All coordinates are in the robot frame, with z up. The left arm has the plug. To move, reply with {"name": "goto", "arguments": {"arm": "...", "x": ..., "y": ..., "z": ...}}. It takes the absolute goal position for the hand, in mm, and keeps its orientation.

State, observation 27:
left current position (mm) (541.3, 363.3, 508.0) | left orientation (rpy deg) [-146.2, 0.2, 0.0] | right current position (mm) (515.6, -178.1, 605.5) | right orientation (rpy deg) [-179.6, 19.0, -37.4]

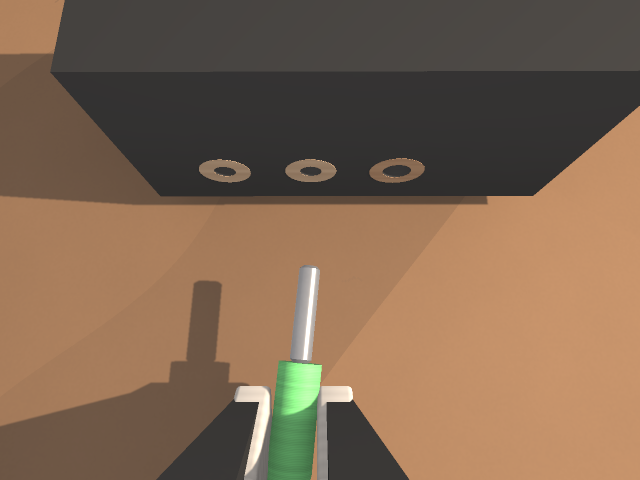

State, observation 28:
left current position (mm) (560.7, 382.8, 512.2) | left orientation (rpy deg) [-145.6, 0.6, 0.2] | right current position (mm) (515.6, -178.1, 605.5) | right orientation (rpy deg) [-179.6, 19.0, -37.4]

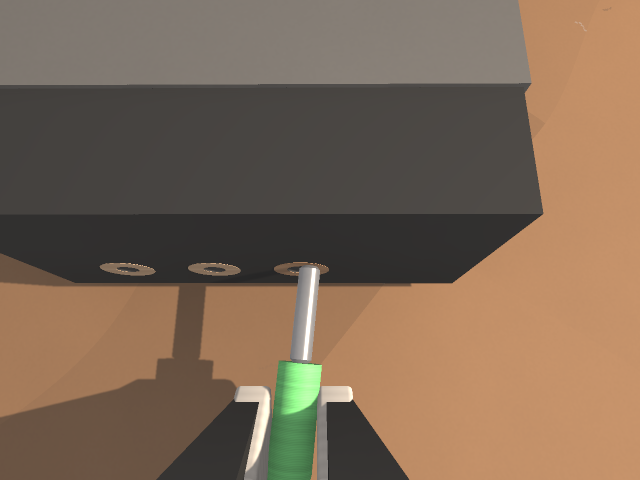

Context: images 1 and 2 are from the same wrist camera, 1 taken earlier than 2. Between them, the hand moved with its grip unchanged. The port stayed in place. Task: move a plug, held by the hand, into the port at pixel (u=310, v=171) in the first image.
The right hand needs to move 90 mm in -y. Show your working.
Now at (515.6, -178.1, 605.5)
Move by (0.0, -90.0, 0.0)
x: 515.6 + 0.0 = 515.6
y: -178.1 - 90.0 = -268.1
z: 605.5 + 0.0 = 605.5
Answer: {"name": "goto", "arguments": {"arm": "right", "x": 515.6, "y": -268.1, "z": 605.5}}
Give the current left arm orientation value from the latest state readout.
[-145.6, 0.6, 0.2]
